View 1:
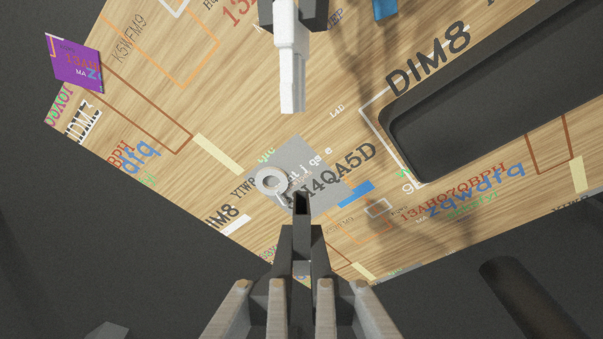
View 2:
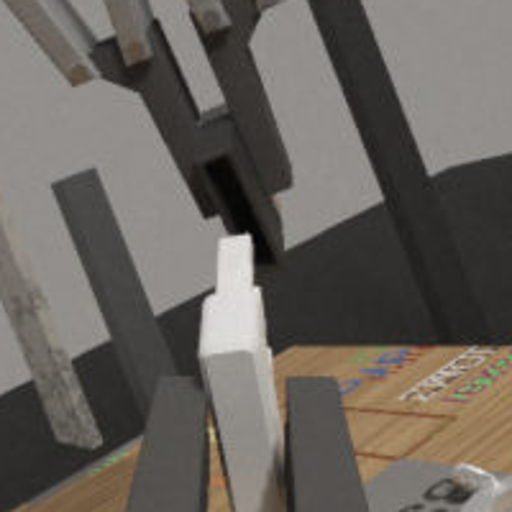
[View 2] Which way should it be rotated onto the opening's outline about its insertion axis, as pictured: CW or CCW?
CCW

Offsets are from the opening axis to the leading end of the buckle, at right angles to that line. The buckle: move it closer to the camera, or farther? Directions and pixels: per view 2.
Farther

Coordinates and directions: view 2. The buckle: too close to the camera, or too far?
Too close

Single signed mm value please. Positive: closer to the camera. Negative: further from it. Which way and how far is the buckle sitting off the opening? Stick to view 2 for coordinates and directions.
5.5

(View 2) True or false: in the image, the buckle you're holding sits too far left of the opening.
False

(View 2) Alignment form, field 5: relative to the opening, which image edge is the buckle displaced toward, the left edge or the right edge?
Right edge

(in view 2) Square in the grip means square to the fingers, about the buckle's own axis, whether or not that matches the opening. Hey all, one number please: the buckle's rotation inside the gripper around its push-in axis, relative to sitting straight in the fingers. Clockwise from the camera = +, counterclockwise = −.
-9°

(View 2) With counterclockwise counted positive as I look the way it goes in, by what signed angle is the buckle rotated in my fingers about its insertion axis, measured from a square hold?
9°
